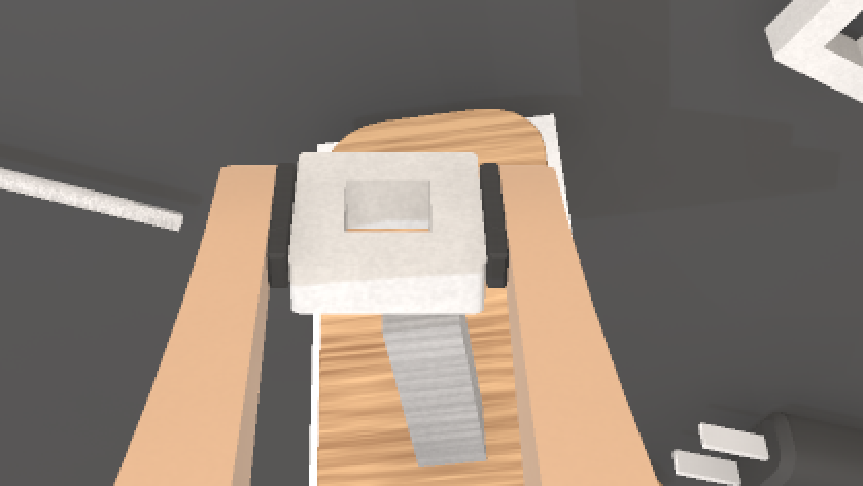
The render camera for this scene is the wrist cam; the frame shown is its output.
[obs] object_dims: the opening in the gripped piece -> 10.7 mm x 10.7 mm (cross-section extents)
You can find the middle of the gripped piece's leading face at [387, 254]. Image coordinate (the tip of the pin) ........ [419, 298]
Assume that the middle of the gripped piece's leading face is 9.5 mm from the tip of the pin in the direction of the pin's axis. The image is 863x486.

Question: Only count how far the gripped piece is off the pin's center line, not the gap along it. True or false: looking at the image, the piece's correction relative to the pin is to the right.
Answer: True
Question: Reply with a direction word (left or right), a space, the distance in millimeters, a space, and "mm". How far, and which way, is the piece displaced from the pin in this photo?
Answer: left 3 mm
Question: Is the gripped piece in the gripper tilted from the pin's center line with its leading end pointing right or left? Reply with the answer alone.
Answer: left
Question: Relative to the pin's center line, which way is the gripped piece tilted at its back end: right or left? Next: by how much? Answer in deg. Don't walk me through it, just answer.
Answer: 10.6° right
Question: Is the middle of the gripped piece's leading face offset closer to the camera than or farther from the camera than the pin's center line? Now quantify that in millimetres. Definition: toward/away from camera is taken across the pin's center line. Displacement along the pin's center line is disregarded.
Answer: 0 mm
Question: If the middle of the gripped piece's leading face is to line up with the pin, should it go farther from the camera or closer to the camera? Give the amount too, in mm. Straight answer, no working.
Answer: 0 mm
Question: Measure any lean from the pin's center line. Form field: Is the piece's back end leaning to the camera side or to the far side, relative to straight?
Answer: The back end leans 8.9° to the far side.
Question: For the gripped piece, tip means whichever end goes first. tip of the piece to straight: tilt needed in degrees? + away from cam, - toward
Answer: +8.9°
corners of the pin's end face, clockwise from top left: [381, 273], [455, 264], [460, 324], [382, 333]
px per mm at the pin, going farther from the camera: 5.8
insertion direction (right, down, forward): [0.16, 0.66, 0.73]
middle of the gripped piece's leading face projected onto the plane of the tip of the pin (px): [399, 300]
